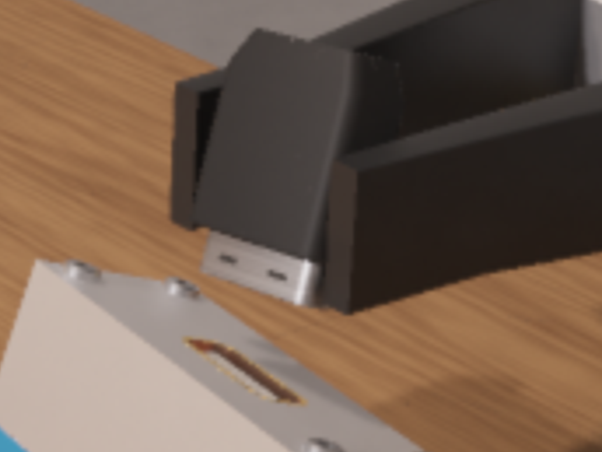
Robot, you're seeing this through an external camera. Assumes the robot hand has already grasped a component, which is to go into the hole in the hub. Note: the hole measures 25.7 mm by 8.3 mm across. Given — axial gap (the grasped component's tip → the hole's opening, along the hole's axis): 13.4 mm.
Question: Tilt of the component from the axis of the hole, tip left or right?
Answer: right

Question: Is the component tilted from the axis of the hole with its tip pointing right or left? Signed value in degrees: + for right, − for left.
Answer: +5

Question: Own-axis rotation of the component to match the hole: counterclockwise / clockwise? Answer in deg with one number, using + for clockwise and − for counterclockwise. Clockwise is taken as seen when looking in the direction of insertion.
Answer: +11

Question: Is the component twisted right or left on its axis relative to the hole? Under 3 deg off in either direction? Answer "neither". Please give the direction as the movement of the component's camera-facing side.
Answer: right

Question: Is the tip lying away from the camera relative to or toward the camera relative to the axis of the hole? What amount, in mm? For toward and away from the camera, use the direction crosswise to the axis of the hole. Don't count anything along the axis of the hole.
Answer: Can't tell exactly from this view: probably between 10.0 mm toward and 0.0 mm. A closer look or another angle would help.

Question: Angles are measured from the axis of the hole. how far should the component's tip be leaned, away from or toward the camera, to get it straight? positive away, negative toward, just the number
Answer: +6°

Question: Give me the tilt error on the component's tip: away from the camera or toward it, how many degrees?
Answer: Toward the camera, 6°

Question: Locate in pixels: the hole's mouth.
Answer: (243, 370)

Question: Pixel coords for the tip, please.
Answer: (264, 290)

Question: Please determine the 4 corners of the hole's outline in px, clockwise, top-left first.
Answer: (181, 337), (224, 344), (307, 404), (264, 398)

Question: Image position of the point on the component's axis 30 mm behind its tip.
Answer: (311, 101)

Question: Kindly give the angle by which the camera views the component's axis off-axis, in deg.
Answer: 85 deg

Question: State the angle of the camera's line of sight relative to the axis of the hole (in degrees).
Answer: 76 deg

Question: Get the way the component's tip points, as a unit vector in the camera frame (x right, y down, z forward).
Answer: [-0.24, 0.97, 0.01]

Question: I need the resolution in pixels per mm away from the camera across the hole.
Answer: 1.5

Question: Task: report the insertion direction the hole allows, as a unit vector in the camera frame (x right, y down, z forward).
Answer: [-0.33, 0.94, 0.11]

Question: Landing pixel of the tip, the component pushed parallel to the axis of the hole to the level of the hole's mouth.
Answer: (236, 370)

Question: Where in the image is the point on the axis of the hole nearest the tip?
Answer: (271, 290)
